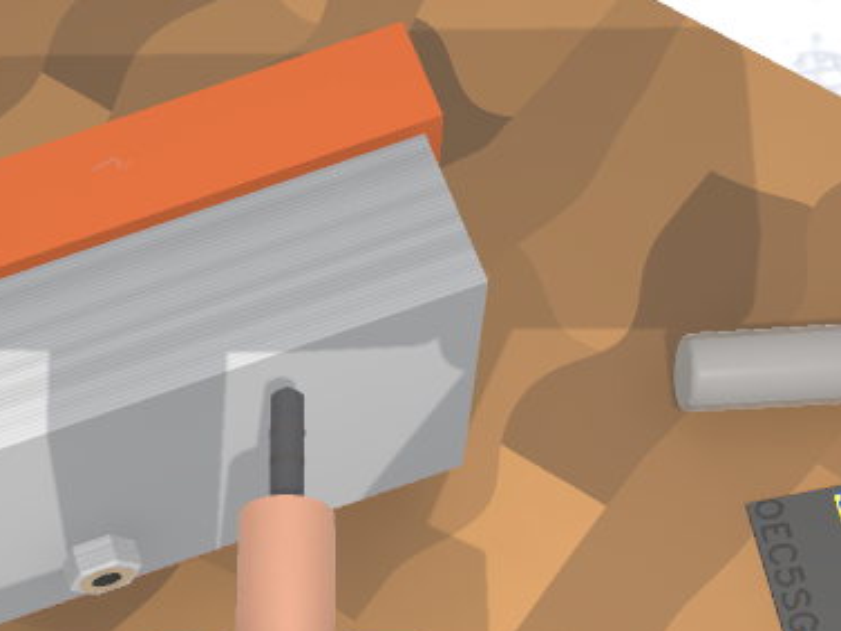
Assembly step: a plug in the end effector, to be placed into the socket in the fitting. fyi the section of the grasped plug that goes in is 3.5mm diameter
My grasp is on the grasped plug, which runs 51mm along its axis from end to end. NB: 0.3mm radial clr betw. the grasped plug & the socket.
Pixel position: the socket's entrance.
[106, 579]
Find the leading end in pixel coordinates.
[287, 394]
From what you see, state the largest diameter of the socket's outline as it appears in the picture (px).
31
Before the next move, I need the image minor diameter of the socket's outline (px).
11
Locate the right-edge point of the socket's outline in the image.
[121, 574]
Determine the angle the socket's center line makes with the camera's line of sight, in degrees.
68
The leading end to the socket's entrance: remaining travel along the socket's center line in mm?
2.2 mm
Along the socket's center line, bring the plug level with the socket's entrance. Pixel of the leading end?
[280, 375]
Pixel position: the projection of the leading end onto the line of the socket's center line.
[111, 594]
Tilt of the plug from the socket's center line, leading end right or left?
right
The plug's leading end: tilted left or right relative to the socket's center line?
right
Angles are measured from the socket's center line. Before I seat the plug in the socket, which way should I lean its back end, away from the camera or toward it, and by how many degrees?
Away from the camera, by 5 degrees.
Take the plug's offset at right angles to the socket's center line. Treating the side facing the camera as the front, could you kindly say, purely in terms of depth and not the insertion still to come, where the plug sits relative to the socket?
In front of it
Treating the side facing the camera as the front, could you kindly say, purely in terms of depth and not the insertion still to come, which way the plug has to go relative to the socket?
Toward the back
